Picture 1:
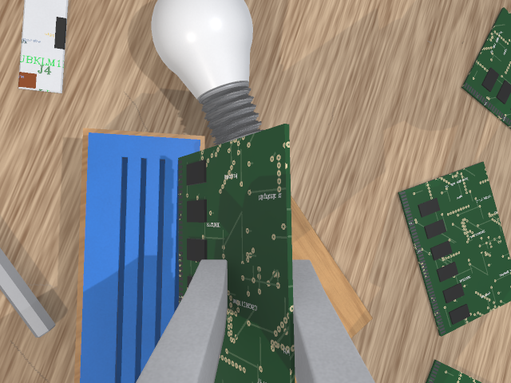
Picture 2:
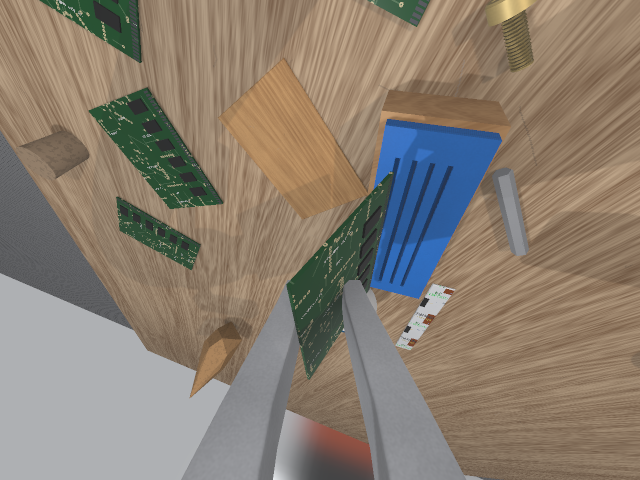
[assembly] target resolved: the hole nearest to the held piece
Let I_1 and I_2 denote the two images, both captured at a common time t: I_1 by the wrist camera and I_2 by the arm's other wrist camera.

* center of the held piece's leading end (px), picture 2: [377, 243]
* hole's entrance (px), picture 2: [380, 231]
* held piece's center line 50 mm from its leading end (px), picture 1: [251, 292]
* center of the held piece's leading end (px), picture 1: [180, 274]
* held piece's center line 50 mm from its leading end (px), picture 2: [326, 313]
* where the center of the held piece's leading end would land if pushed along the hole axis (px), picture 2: [380, 231]
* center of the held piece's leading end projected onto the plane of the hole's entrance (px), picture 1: [178, 270]

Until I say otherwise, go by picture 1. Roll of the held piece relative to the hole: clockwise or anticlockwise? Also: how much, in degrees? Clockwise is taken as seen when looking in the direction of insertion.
anticlockwise, 1°

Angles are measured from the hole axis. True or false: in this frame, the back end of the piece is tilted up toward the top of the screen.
True
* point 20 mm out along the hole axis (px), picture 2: [375, 257]

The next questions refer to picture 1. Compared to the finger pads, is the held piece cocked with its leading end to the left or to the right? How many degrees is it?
left, 35°
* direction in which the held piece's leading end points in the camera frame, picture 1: [-0.57, 0.06, 0.82]
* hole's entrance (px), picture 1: [178, 270]
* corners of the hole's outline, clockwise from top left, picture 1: [178, 164], [183, 164], [178, 378], [172, 379]

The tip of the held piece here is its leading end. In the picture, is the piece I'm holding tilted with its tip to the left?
Yes

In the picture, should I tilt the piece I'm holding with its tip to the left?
No
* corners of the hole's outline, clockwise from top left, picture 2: [394, 161], [399, 162], [370, 277], [367, 276]
